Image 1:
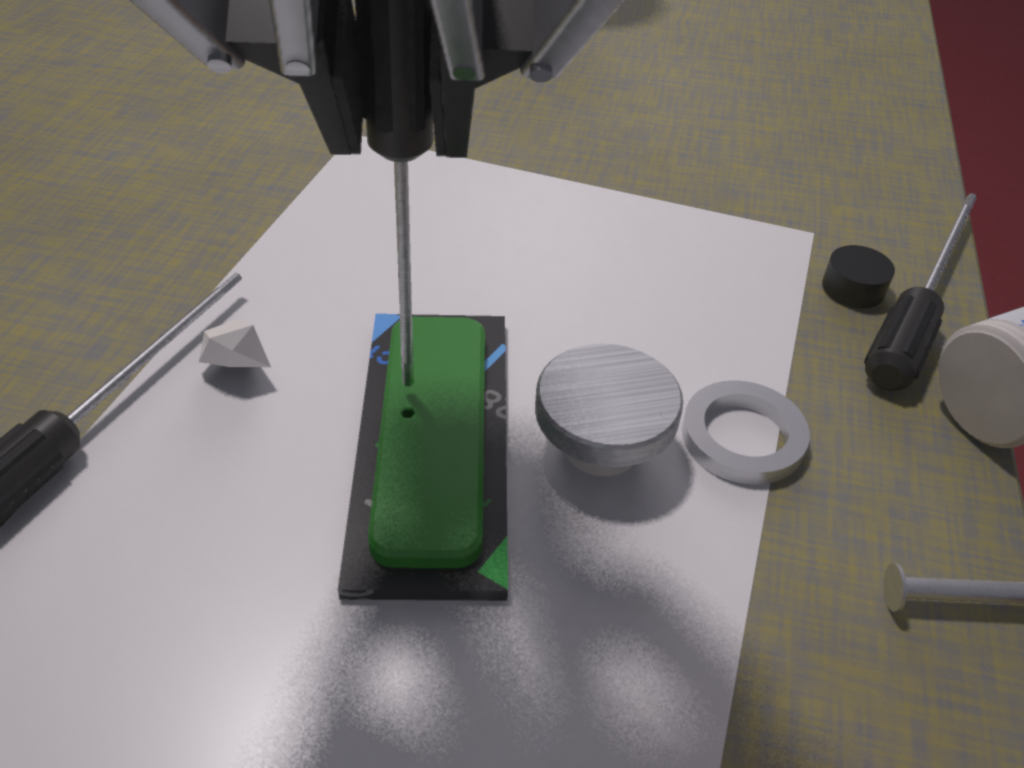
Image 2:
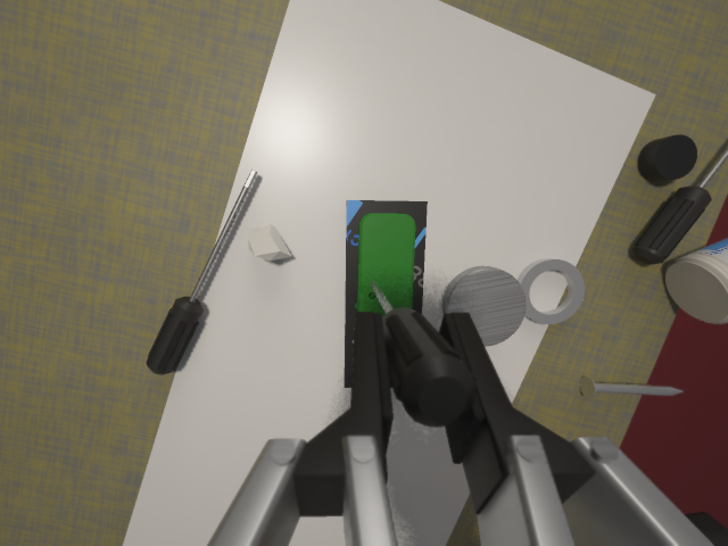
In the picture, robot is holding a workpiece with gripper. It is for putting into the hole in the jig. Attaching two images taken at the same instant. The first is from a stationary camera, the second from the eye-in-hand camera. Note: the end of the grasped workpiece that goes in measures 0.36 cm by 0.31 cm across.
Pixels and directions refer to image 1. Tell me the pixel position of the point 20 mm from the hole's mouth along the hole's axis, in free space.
[404, 366]

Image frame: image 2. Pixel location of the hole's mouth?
[372, 295]

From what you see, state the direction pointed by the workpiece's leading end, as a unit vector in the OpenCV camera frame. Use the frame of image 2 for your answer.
[-0.05, -0.17, 0.98]

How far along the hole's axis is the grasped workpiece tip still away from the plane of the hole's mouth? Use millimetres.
4.5 mm

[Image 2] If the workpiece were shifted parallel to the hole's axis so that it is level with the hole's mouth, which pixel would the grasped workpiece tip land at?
[372, 281]

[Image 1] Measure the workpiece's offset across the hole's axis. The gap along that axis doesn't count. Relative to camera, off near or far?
Far

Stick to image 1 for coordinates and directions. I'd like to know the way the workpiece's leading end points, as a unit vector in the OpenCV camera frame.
[-0.06, 0.70, 0.71]

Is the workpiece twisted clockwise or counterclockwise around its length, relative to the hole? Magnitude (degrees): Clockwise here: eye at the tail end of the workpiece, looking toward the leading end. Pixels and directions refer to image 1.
Unclear from this view: probably between 8.0 degrees clockwise and 20.0 degrees counterclockwise. I'd look again from closer, or from another side.

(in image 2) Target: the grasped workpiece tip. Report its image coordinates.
[372, 283]

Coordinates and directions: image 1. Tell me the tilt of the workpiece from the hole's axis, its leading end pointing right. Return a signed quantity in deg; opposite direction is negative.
-1.2

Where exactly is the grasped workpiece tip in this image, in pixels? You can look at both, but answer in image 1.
[408, 383]

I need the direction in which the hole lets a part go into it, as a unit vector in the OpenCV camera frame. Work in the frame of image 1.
[-0.04, 0.70, 0.71]

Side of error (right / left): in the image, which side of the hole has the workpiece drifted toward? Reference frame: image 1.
Right

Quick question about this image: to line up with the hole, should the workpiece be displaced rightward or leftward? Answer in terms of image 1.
It should be displaced leftward.

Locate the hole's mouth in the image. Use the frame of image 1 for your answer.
[407, 412]

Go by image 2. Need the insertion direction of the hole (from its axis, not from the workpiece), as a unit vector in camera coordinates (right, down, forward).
[-0.03, -0.17, 0.99]

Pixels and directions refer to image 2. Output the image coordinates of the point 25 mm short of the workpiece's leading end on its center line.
[378, 292]

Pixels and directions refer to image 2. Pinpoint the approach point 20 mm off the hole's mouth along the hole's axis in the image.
[375, 304]

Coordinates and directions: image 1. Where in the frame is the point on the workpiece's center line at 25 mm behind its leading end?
[406, 322]

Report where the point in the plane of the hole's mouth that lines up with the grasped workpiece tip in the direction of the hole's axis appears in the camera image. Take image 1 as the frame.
[408, 393]

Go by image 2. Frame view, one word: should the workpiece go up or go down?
down

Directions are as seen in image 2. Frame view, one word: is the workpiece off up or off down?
up
